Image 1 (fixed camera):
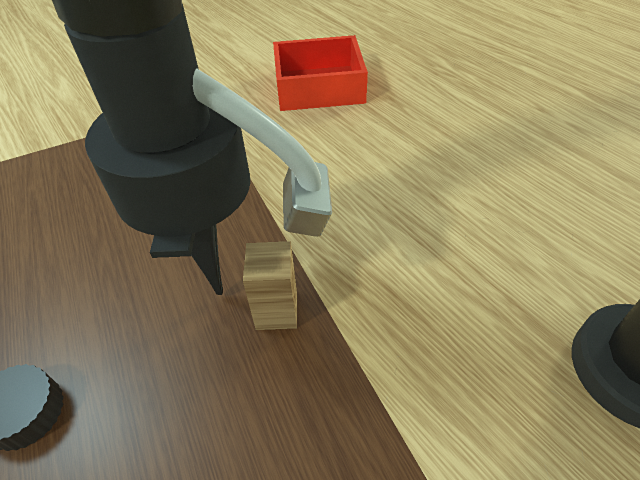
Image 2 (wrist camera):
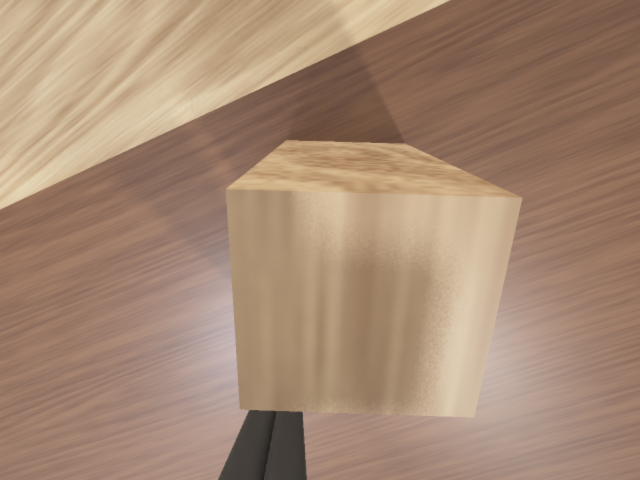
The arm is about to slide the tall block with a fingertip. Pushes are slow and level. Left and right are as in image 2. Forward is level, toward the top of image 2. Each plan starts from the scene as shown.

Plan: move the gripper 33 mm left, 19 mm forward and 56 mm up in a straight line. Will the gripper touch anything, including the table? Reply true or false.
false

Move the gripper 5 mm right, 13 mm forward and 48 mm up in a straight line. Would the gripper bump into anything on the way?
No.

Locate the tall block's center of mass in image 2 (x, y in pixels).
(349, 233)
